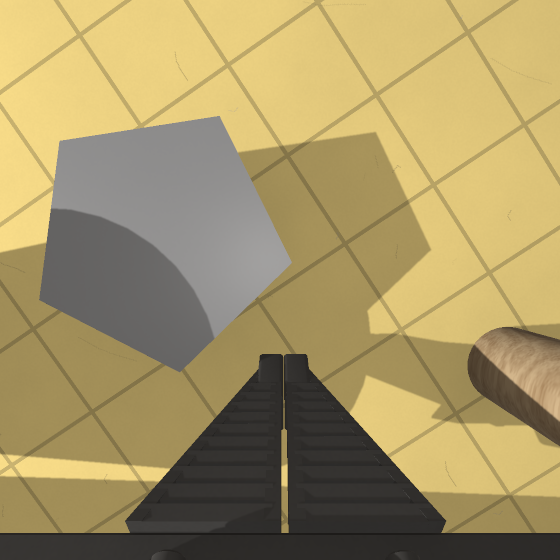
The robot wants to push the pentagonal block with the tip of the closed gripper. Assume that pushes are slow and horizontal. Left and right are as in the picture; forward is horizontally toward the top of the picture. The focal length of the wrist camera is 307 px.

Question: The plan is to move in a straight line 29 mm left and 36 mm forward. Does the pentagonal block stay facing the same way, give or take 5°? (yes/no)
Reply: yes
